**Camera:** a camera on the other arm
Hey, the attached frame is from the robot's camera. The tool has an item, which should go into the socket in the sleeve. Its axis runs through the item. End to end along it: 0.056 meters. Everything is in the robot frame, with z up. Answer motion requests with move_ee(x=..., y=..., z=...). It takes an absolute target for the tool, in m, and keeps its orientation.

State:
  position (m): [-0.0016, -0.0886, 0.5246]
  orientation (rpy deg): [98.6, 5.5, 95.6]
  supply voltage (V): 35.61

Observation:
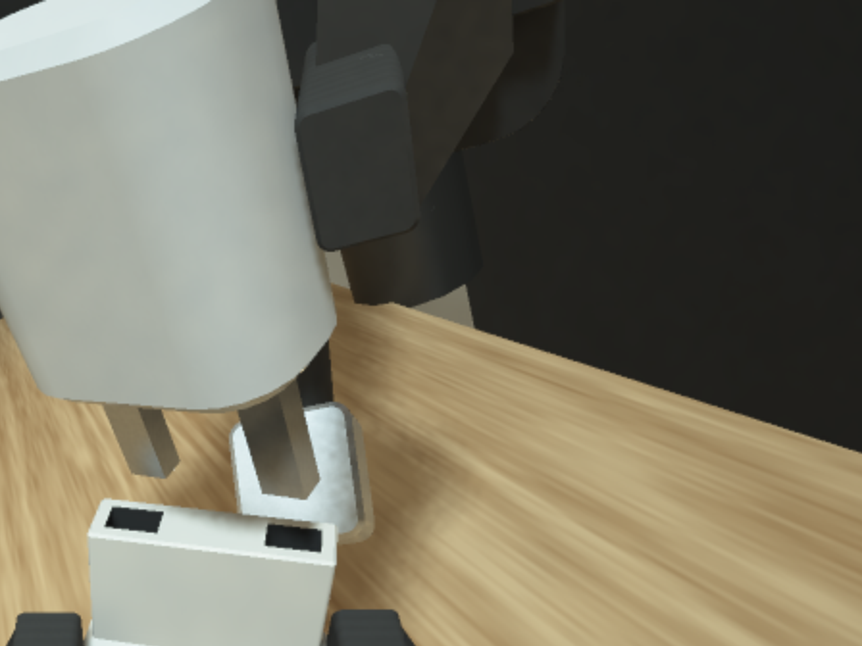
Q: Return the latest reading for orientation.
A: [98.6, 5.5, 95.6]
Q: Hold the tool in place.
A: move_ee(x=-0.0016, y=-0.0886, z=0.5246)
